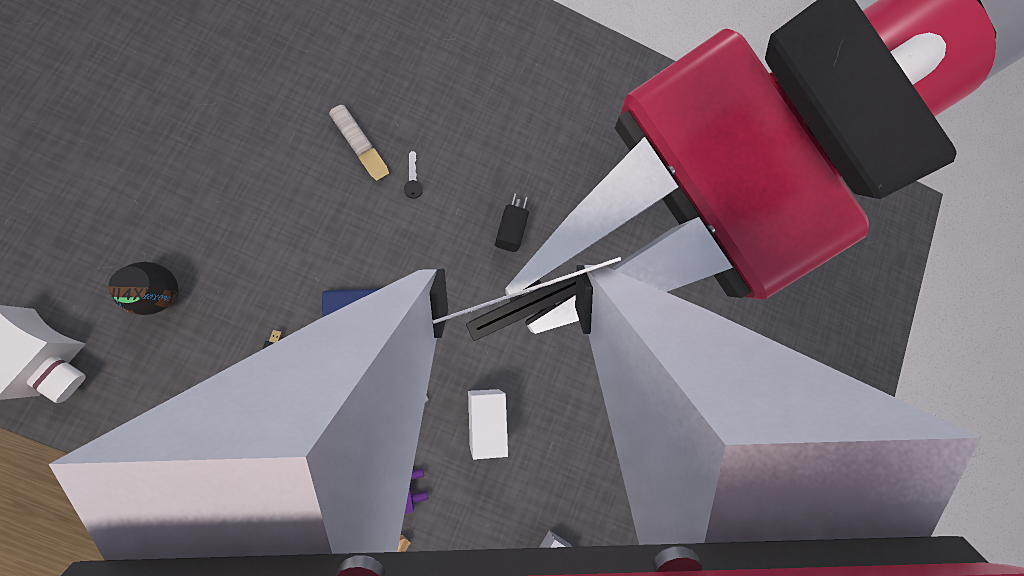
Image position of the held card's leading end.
[520, 293]
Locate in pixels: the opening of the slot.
[526, 306]
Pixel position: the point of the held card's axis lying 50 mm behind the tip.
[523, 292]
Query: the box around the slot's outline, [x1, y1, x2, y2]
[477, 282, 575, 329]
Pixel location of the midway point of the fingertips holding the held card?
[511, 288]
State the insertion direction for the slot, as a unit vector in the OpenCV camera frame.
[0.04, 0.00, 1.00]
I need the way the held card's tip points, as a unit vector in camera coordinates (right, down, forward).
[0.00, 0.02, 1.00]
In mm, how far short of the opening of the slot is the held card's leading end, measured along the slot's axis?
Hard to tell when looking along the axis: roughly 9 to 33 mm. A side view would help.
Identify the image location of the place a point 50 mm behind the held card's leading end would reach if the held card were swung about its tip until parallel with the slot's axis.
[518, 294]
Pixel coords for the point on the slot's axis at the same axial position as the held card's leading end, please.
[526, 307]
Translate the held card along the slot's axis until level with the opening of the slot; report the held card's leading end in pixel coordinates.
[521, 293]
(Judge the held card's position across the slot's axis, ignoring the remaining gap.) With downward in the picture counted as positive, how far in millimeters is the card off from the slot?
-6 mm
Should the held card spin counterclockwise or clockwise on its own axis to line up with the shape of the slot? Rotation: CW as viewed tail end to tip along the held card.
counterclockwise
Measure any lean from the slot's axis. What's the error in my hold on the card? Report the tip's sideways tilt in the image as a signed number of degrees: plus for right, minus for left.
-2°
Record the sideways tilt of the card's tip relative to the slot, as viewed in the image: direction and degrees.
Left, 2°
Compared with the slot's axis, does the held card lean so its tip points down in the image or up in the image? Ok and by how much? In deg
down, 1°
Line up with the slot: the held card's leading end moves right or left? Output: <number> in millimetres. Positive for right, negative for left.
3
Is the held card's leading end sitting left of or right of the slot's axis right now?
left
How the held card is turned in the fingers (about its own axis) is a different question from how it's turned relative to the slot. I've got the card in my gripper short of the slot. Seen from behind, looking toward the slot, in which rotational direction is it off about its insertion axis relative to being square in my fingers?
Counter-clockwise
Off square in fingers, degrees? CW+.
-17°
